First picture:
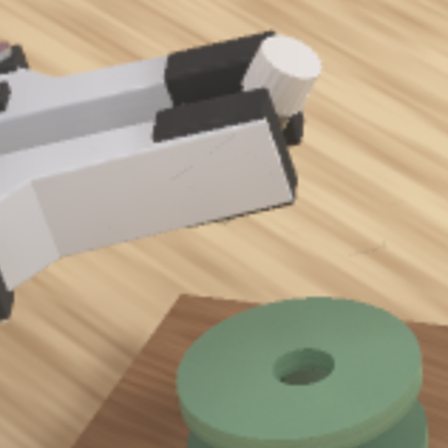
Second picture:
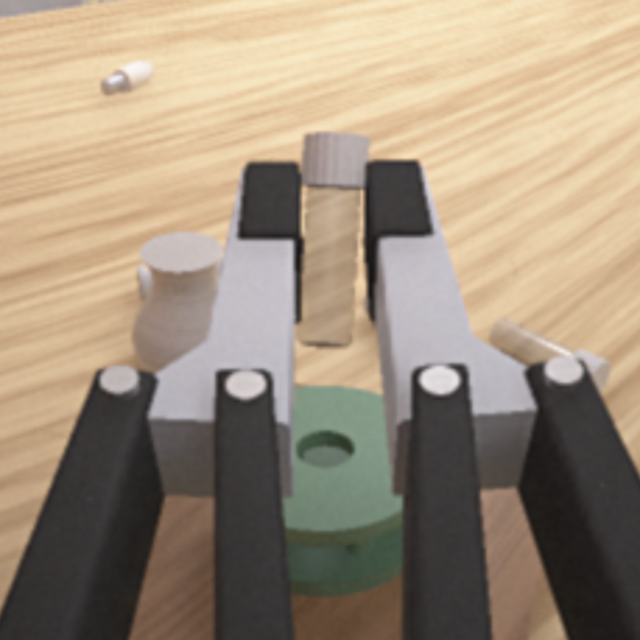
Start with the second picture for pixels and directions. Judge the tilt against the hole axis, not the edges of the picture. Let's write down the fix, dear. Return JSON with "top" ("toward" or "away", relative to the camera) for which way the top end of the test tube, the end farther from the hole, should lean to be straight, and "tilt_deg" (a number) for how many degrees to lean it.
{"top": "toward", "tilt_deg": 29}
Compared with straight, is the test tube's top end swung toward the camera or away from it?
The top end is swung away from the camera.
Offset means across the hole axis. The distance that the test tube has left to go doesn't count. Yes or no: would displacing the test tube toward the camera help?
No
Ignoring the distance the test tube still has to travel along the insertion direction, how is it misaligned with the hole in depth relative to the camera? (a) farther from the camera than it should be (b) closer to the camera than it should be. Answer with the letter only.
b
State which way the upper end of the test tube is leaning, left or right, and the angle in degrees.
Right, 4 degrees
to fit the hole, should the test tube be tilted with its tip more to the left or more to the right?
right
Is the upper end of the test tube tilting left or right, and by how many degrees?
Right, 4 degrees
